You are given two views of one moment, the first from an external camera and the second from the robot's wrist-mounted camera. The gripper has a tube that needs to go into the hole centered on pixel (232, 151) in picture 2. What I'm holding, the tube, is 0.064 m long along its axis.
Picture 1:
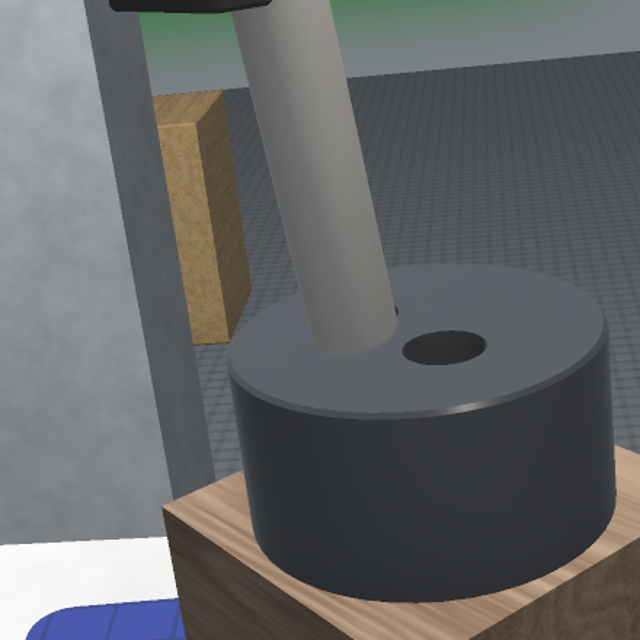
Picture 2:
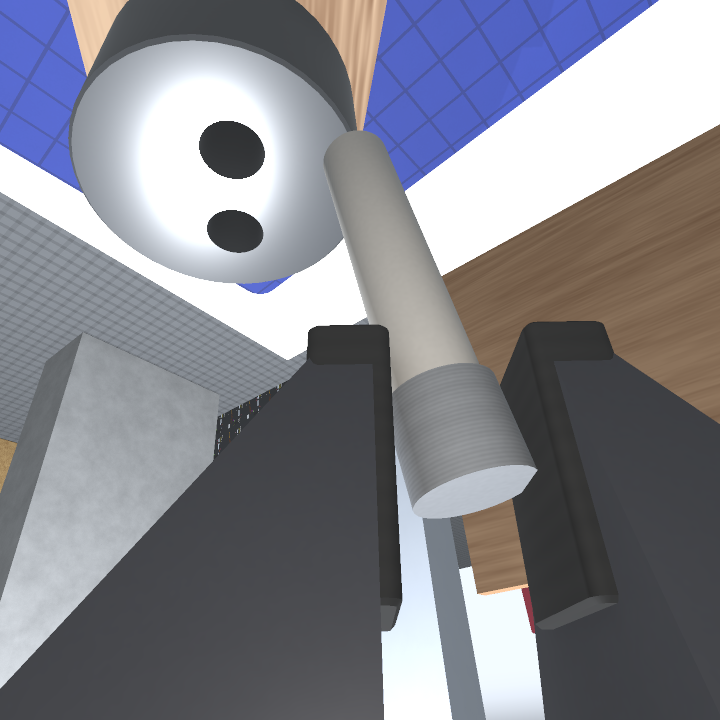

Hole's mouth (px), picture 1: (444, 347)
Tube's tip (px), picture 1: (355, 335)
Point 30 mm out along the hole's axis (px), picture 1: (426, 156)
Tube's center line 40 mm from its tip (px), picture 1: (290, 50)
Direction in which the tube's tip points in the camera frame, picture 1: [0.20, 0.88, 0.43]
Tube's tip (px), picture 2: (354, 158)
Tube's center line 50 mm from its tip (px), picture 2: (437, 387)
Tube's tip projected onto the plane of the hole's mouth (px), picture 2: (349, 121)
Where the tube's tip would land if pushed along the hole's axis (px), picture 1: (365, 417)
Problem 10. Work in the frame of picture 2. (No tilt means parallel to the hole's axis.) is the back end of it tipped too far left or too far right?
right
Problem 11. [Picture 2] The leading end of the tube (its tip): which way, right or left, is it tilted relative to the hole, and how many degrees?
Left, 8°
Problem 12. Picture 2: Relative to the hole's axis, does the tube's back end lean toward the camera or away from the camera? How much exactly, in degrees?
Toward, 1°
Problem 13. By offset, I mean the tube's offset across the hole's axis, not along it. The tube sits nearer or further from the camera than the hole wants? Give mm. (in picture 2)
Nearer, 8.1 mm.
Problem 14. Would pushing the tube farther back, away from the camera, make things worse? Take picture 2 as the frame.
No
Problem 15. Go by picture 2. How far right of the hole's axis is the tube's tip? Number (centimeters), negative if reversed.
2.31
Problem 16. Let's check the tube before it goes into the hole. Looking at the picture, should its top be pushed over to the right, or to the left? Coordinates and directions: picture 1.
Right
